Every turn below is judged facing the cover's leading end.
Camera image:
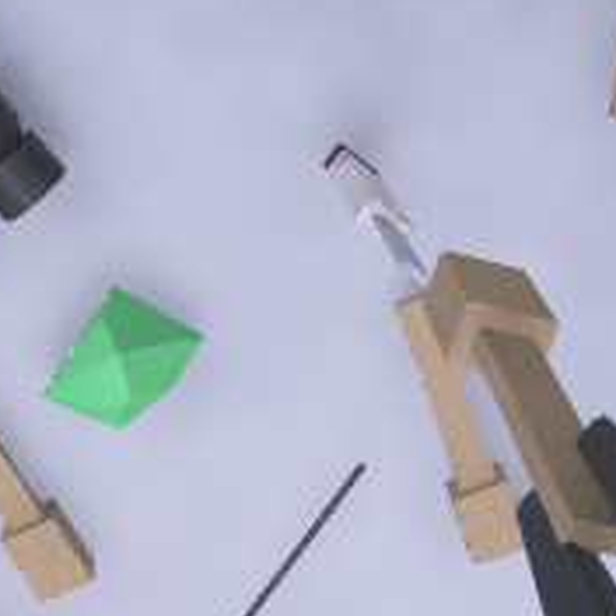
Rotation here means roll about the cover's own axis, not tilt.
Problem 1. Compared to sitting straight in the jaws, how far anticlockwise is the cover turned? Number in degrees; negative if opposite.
-23
